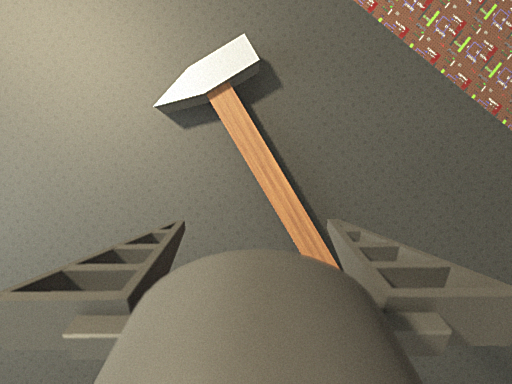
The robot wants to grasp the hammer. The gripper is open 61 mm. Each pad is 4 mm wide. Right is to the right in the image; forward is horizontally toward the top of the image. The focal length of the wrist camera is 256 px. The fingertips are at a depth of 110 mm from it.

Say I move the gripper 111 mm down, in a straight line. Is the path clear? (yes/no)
no

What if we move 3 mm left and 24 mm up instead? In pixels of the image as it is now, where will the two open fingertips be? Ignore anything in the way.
[156, 236] and [337, 234]

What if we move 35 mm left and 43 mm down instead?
[146, 212] and [248, 212]

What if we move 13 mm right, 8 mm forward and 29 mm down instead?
[223, 200] and [335, 199]
